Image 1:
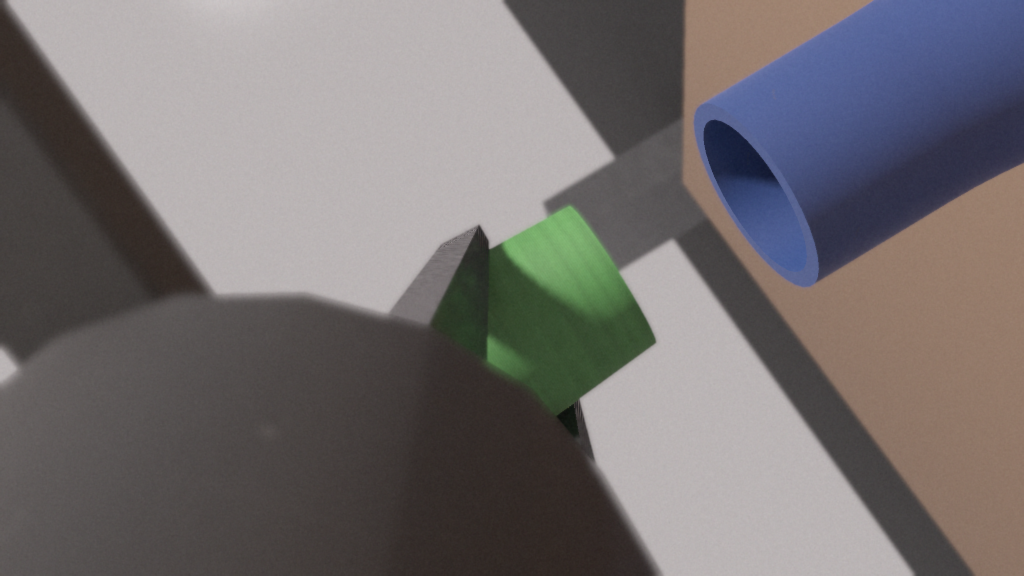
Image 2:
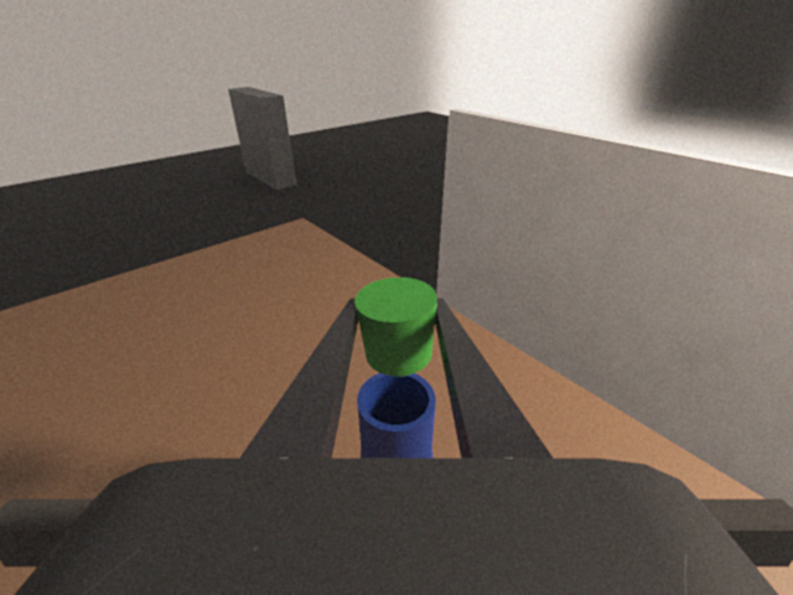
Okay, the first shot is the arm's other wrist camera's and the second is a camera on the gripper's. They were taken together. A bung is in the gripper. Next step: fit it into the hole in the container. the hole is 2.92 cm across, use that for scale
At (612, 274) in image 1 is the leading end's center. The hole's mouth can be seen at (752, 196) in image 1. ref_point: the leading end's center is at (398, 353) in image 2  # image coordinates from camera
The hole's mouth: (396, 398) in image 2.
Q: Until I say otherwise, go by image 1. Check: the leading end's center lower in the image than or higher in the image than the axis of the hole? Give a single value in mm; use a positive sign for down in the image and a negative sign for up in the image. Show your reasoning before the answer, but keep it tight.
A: Leading end at (612, 274), hole at (752, 196)
Gap along the axis ≈ 26.9 mm
Pushed straight in, it lands at (749, 191)
Its miss has a component of 5.7 px up in the image
Scale that way ≈ 6.0 px/mm
Offset = 5.7 / 6.0 = 1.0 mm
=> -1.0

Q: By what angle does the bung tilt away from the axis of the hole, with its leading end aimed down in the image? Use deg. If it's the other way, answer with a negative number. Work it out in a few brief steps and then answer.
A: Leading end at (612, 274)
20 mm back along its center line: (510, 338)
If it were straight, that would be at (508, 336)
The difference has a component of 2.5 px down in the image
At about 6.03 px/mm, that's 2.5 / 6.03 = 0.4 mm
Its back end leans asin(0.4 / 20) = 1° that way, so its leading end points up in the image
=> -1

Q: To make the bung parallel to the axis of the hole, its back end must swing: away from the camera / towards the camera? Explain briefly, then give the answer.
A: If it were straight, the bung would be seen about 82° from end-on
It's seen about 85° from end-on
Its back end leans 85 - 82 = 3° away from the camera, so its leading end points towards the camera
=> Towards

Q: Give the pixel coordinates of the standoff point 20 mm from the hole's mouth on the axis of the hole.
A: (650, 258)

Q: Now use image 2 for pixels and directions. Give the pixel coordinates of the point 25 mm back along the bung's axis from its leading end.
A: (396, 302)

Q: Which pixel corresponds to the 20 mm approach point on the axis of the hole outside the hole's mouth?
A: (396, 365)

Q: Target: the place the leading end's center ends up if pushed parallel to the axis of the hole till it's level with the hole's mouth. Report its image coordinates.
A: (398, 397)
